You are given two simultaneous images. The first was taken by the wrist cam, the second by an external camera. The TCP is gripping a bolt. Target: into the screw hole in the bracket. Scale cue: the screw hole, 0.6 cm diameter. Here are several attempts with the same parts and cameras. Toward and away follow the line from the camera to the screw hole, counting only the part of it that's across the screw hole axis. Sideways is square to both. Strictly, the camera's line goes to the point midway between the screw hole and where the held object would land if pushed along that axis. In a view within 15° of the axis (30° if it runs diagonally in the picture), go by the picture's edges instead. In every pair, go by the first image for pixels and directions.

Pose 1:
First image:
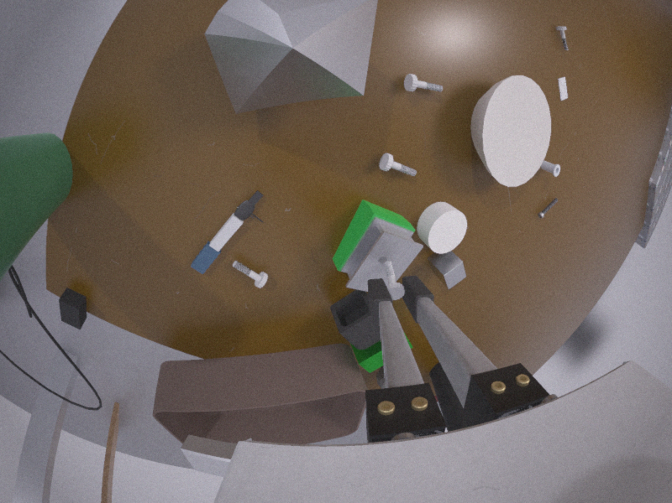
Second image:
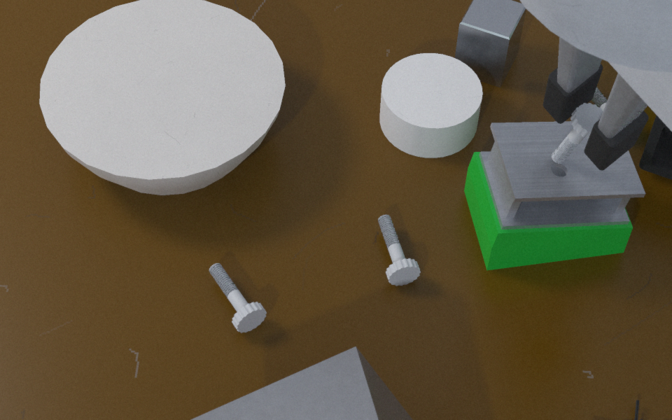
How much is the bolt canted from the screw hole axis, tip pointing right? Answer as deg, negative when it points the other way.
10

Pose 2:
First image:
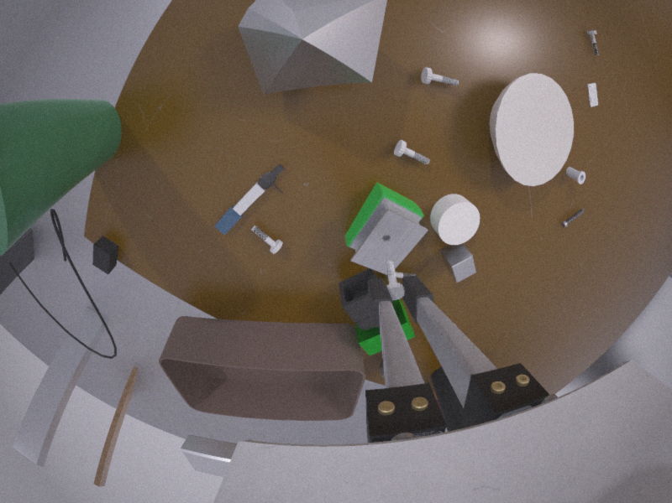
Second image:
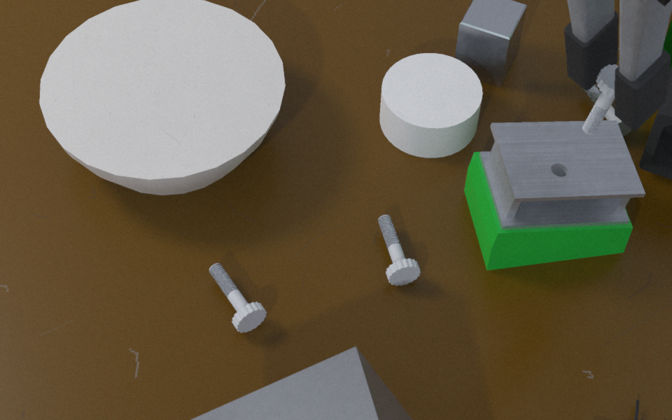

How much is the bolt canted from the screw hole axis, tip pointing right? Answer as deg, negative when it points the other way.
2

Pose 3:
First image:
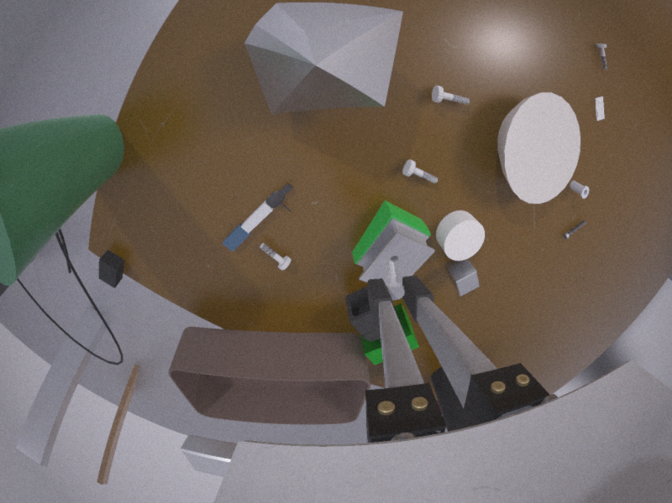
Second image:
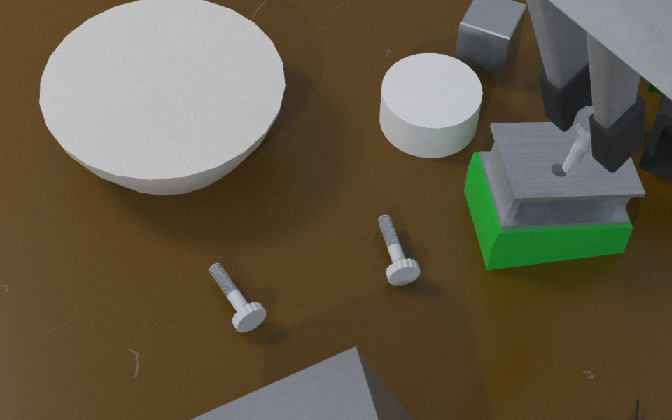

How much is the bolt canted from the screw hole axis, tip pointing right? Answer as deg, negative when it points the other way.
2
